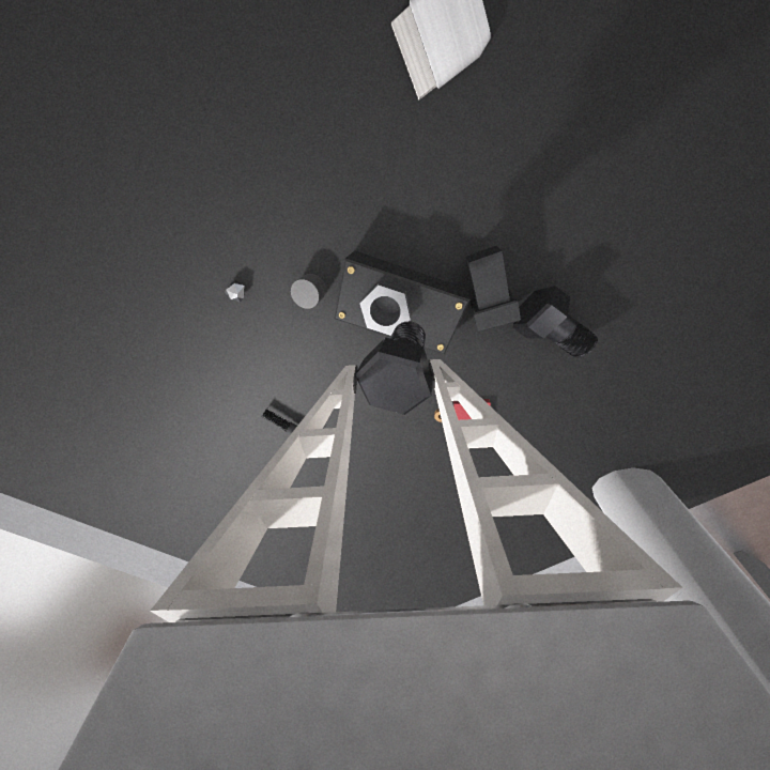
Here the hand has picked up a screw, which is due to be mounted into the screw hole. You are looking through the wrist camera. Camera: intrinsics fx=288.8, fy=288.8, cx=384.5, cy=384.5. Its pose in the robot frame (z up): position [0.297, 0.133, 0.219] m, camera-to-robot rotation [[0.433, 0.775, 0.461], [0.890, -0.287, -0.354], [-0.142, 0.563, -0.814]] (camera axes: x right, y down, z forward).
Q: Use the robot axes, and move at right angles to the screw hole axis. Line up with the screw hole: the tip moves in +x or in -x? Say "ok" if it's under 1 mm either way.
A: -x

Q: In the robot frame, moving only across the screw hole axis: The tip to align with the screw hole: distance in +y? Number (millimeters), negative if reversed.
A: -14.5

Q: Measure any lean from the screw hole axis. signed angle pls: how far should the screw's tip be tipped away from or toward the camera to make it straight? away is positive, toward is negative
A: +3°

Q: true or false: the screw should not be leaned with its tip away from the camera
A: false

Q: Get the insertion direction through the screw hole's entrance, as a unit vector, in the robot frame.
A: [0.00, 0.00, -1.00]

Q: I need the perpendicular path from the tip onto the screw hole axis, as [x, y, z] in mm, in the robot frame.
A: [-11.8, -14.5, 0.0]

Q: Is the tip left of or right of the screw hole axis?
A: right

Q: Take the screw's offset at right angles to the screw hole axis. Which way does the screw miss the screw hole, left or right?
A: right

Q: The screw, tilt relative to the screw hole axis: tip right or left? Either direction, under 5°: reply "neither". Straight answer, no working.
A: neither

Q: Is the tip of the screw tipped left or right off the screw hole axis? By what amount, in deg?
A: right, 4°
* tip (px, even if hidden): (409, 336)
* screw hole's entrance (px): (385, 311)
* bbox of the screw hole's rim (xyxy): [369, 296, 400, 326]
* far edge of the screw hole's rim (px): (381, 325)
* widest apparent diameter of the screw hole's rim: 31 px
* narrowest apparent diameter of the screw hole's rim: 29 px
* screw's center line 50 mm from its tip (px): (392, 386)
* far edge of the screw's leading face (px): (405, 348)
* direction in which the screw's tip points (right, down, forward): [0.22, -0.59, 0.78]
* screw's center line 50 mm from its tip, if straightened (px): (401, 383)
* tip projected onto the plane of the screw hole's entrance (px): (412, 319)
